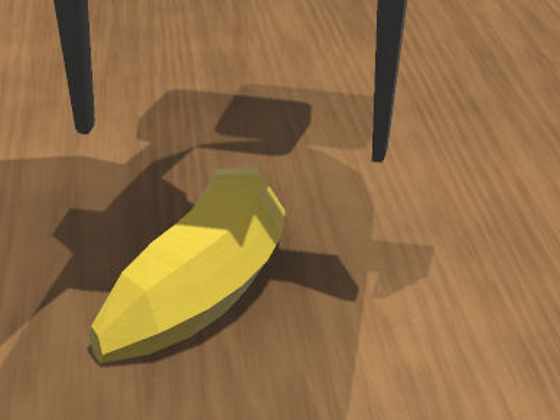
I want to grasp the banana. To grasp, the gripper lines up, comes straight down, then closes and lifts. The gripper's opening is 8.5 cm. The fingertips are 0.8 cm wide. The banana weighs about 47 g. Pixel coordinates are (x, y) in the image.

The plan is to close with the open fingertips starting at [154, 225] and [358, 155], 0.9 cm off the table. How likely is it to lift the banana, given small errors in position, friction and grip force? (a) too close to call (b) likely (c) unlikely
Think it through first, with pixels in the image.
Way in: clear.
The fingers overlap it by 1.5 cm from their tips.
They only catch its edge, so the first finger pushes it aside.
Answer: c
